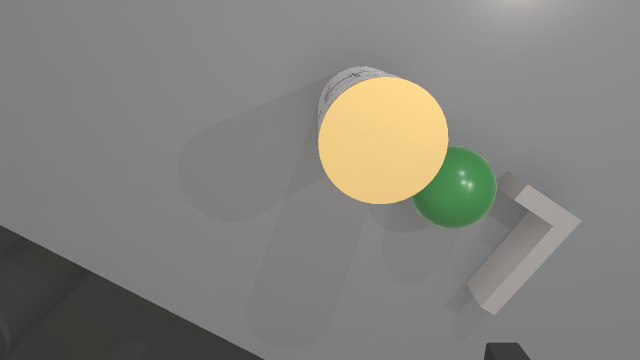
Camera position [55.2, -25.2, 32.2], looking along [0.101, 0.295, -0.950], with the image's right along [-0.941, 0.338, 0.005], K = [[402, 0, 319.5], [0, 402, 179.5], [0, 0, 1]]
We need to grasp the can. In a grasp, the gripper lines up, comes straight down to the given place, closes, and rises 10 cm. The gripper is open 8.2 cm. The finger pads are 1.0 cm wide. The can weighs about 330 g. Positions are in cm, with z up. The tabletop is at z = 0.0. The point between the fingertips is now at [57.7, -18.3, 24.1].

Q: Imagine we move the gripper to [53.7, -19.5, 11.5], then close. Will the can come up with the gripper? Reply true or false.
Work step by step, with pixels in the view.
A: Open fingertips: [302, 144] and [458, 145]
Their height above the table: 11.5 cm
Way in: clear.
The fingers overlap it by 0.7 cm from their tips.
Width at the pads: 6.5 cm
Once gripped, the pads press on it head-on.
Weight: about 330 g
Center of mass: [368, 122], 0.3 cm horizontally from the middle of where it's gripped
The pads can hold that.
Answer: true
